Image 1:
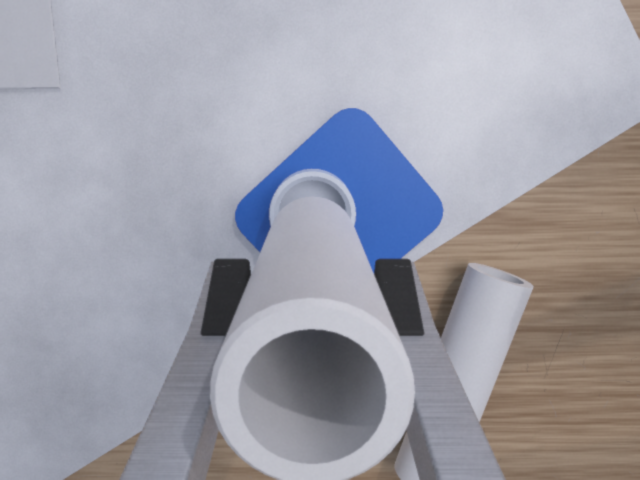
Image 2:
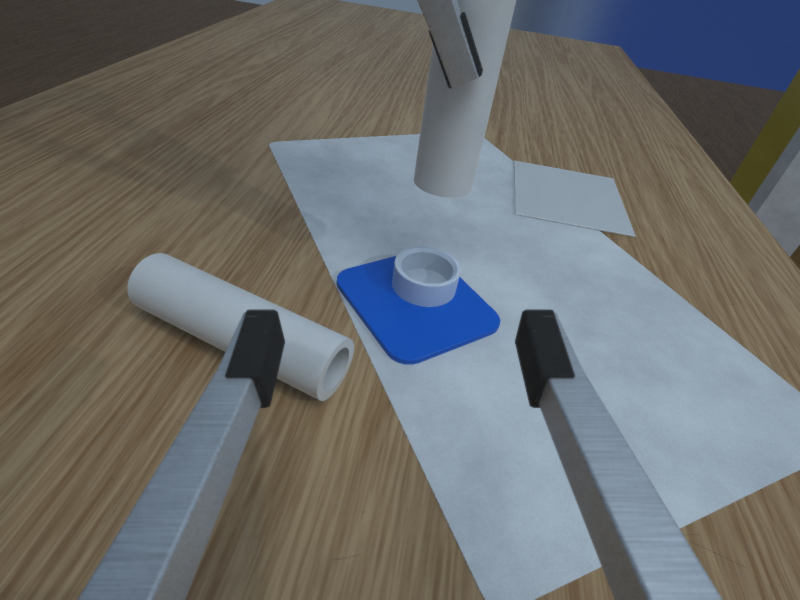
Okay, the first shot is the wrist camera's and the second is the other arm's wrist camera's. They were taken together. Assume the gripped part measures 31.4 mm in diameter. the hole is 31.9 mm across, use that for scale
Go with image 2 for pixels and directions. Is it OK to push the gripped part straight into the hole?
Yes. It's lined up and straight, so guide it straight in.

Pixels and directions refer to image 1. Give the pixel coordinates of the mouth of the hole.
x=312, y=215

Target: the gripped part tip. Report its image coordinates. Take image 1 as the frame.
x=312, y=239

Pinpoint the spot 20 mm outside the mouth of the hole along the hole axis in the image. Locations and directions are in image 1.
x=312, y=222

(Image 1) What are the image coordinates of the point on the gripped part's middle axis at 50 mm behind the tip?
x=312, y=277

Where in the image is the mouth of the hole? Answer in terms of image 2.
x=427, y=264

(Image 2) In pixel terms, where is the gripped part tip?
x=443, y=182

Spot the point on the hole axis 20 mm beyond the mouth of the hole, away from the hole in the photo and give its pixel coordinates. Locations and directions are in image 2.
x=433, y=236

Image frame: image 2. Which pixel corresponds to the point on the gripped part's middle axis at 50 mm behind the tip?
x=461, y=83

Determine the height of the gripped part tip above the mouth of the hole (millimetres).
53.9 mm

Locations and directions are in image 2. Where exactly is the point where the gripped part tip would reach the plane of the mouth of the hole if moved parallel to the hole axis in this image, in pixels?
x=427, y=264

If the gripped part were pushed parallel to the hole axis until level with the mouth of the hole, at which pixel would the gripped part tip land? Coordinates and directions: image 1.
x=312, y=215
